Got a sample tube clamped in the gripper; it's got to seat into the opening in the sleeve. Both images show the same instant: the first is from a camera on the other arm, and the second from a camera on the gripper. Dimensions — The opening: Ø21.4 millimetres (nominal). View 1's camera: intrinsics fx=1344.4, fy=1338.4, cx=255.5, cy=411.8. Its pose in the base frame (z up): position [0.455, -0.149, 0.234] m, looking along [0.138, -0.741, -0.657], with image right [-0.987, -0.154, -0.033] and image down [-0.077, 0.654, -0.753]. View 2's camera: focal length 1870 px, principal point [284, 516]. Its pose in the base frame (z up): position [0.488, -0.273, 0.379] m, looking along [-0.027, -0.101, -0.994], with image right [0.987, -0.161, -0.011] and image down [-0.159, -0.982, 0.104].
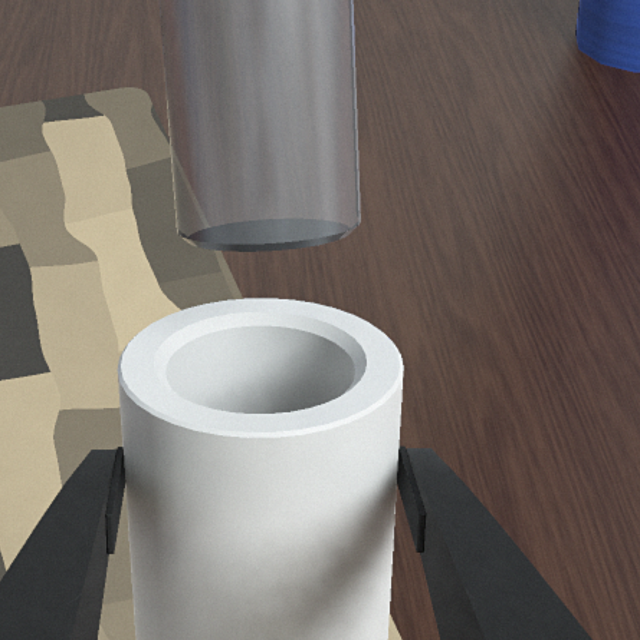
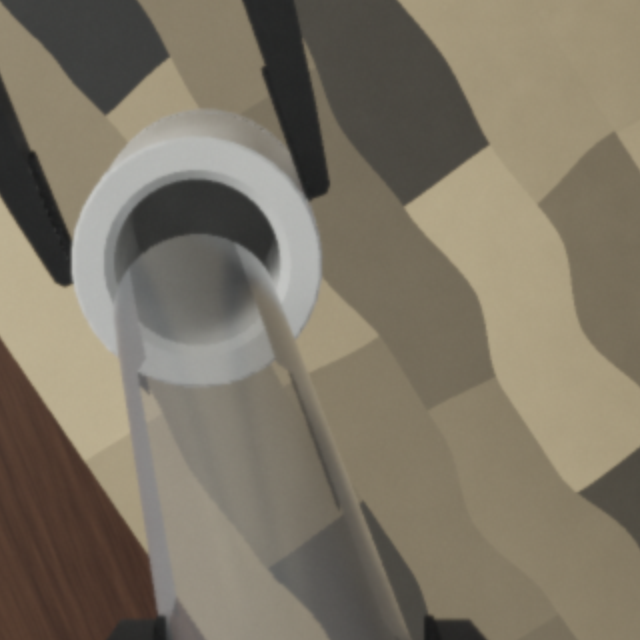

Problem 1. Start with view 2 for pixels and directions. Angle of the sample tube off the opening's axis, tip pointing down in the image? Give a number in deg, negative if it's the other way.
-11

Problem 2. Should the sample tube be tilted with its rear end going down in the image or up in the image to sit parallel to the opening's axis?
Up

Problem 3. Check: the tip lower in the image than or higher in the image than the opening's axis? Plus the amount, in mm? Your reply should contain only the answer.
Lower, 4 mm

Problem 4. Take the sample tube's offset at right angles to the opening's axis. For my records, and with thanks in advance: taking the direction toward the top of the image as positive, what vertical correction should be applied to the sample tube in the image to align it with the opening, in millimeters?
+4 mm

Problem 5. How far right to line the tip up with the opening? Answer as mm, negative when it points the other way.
0
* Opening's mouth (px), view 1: [260, 359]
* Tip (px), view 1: [269, 234]
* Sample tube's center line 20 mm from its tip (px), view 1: [258, 45]
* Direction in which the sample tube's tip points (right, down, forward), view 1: [0.06, 0.95, 0.32]
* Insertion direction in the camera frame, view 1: [0.01, 0.86, 0.52]
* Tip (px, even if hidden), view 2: [195, 311]
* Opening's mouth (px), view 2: [197, 264]
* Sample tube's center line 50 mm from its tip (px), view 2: [243, 492]
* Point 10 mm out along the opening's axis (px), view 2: [195, 276]
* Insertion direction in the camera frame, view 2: [-0.02, -0.28, 0.96]
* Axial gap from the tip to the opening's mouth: 14 mm
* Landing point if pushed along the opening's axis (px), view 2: [198, 292]
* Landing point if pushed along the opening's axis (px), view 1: [269, 345]
